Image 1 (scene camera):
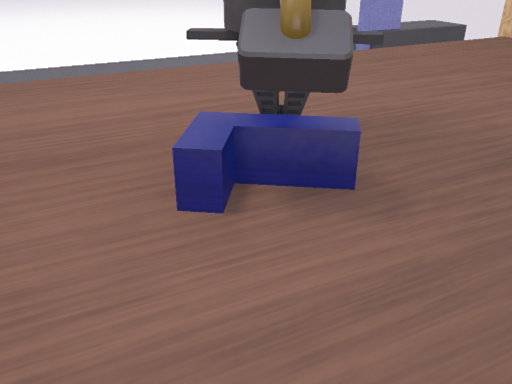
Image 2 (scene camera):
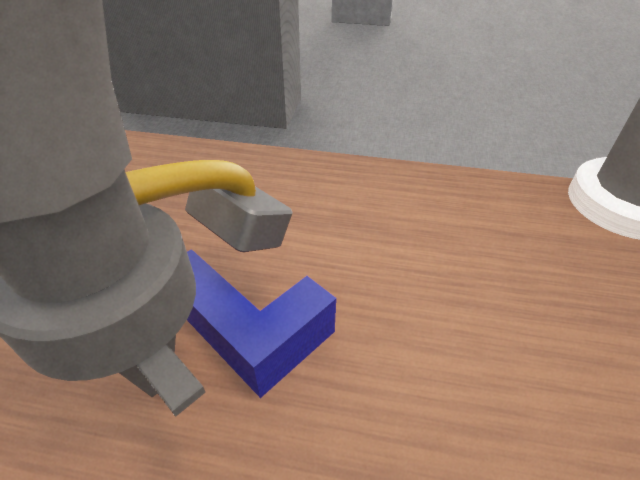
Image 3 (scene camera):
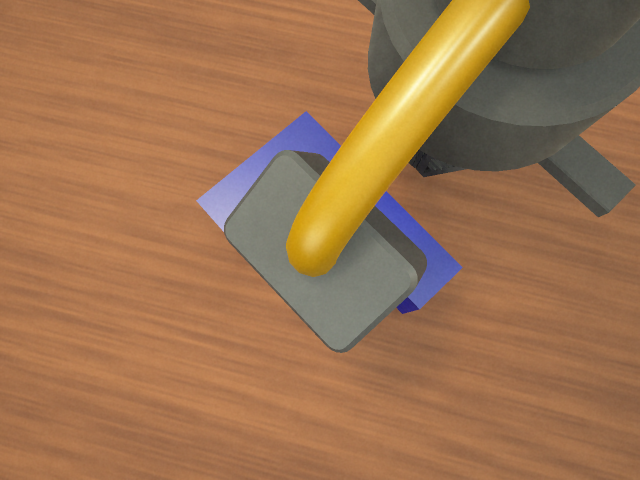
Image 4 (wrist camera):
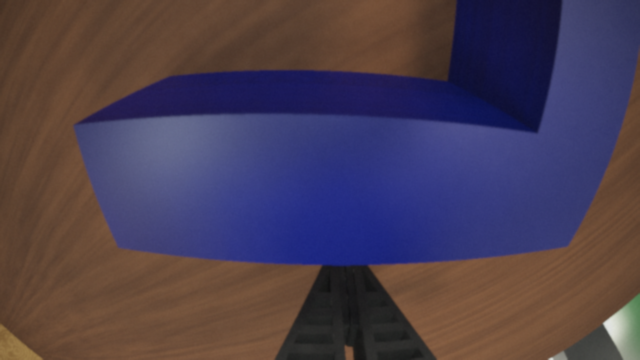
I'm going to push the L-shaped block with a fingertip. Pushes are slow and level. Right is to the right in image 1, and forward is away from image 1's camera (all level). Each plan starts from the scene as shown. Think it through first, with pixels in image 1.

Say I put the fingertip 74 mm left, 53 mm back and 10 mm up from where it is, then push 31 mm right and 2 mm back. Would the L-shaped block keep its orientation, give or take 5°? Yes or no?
Center of mass: (256, 154)
Path: (157, 156) to (211, 157)
Looking along the push, its line passes 1 mm right of the center of mass.
That leaves almost no lever to turn it.
Answer: Yes

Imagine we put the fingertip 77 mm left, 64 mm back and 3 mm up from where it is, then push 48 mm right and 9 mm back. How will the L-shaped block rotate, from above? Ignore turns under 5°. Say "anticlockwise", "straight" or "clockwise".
Center of mass: (256, 154)
Path: (147, 175) to (231, 183)
Looking along the push, its line passes 20 mm right of the center of mass.
Pushing on the right turns it counterclockwise.
Answer: anticlockwise
